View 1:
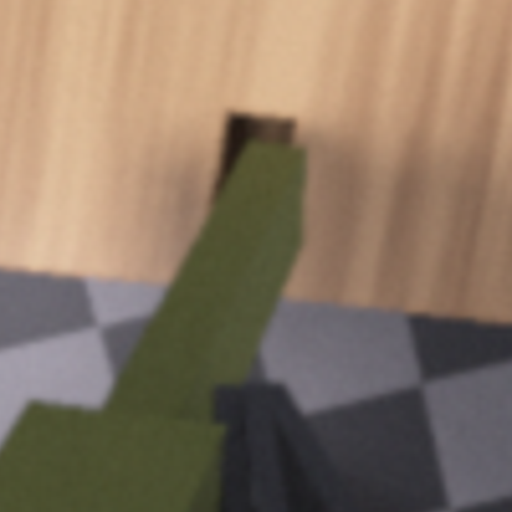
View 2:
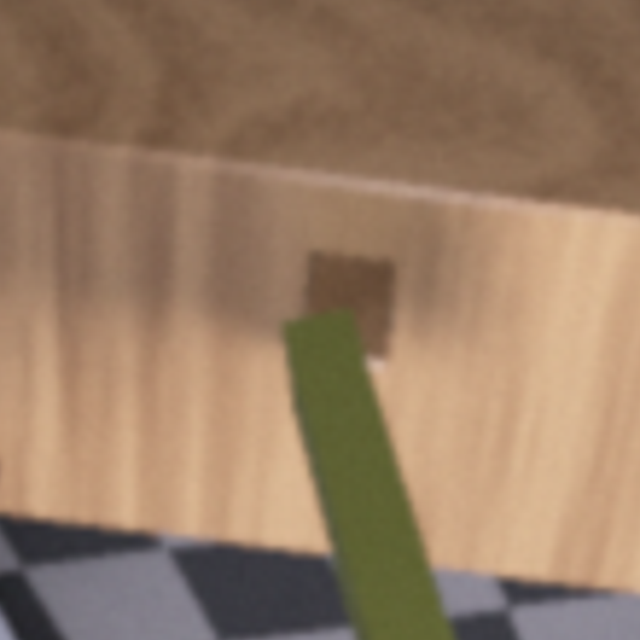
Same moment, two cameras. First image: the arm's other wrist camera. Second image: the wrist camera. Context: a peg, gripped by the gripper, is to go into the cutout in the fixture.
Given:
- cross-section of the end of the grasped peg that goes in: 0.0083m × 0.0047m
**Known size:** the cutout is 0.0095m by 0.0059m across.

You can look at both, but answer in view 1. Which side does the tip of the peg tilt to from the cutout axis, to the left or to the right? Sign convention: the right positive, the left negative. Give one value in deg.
17

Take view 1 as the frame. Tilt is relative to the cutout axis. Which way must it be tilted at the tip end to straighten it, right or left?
left

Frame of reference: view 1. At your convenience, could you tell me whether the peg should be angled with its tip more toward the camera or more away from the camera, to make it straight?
Toward

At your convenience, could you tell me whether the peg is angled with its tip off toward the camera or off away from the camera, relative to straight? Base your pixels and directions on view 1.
Away

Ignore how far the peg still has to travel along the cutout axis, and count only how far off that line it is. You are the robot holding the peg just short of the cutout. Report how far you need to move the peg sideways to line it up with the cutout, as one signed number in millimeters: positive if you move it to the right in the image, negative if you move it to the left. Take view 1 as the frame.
-1.2 mm

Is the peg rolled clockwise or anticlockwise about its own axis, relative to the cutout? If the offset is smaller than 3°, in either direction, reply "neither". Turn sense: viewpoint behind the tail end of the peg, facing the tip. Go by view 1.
anticlockwise

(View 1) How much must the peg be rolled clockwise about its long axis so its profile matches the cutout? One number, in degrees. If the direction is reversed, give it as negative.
8
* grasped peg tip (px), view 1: (277, 192)
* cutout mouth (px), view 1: (254, 169)
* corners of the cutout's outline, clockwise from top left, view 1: (228, 112), (298, 120), (279, 225), (210, 217)
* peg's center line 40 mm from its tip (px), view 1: (159, 432)
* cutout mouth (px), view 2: (347, 311)
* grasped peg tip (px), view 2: (320, 358)
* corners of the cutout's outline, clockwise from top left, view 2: (309, 254), (396, 266), (383, 365), (300, 354)
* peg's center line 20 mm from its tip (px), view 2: (387, 587)
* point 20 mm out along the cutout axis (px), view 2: (310, 534)
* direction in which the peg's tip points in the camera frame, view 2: [-0.28, -0.66, 0.70]
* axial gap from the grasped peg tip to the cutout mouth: 4.6 mm
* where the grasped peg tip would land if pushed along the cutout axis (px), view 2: (328, 310)
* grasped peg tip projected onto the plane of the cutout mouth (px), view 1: (269, 169)
